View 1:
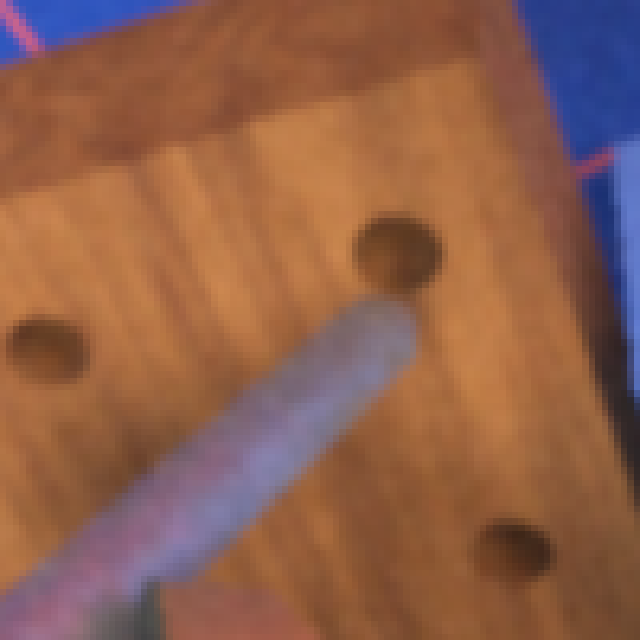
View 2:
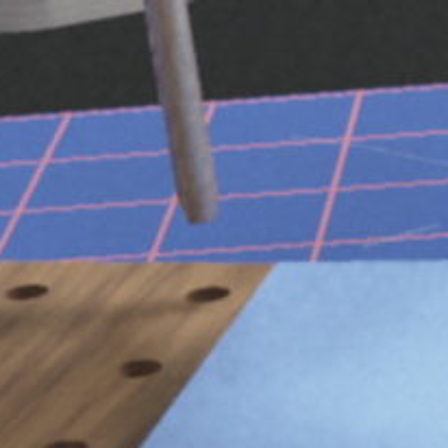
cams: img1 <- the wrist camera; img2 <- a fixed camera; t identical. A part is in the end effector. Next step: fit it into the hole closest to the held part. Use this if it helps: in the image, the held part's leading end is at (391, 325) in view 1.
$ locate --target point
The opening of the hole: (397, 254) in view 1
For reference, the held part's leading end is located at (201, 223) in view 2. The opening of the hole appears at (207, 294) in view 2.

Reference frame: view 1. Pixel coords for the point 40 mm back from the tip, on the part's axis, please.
(137, 556)

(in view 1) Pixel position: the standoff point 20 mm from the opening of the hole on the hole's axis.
(383, 413)

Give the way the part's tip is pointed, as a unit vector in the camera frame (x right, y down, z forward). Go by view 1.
[0.52, -0.39, 0.76]

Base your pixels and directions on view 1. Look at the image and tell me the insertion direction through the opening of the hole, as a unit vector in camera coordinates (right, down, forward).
[0.25, -0.62, 0.74]

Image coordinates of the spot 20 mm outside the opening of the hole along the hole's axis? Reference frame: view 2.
(191, 158)

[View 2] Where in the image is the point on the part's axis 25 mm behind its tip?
(171, 43)

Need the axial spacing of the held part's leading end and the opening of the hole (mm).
10 mm

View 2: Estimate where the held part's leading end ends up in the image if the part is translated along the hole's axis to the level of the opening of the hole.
(209, 293)

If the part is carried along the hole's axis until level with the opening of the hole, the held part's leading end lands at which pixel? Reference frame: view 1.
(397, 247)

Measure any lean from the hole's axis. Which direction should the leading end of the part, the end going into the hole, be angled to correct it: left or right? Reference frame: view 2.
left

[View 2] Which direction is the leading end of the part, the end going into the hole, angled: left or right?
right

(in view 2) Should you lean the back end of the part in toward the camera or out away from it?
toward

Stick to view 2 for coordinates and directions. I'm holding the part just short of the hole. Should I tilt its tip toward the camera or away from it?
Away from the camera.
